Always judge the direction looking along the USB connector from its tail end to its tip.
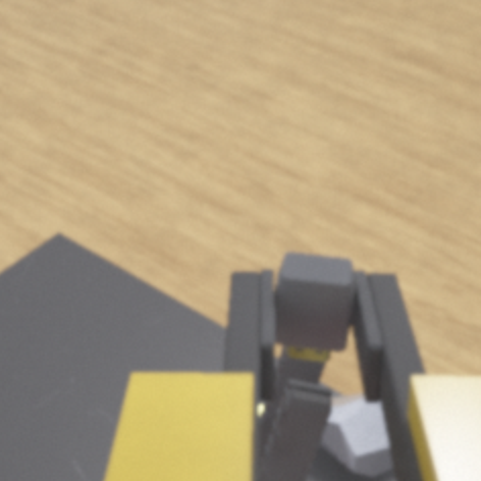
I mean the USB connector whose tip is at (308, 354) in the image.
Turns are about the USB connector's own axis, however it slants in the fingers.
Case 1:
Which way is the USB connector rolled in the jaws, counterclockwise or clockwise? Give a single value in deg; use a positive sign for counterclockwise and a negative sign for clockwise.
-7
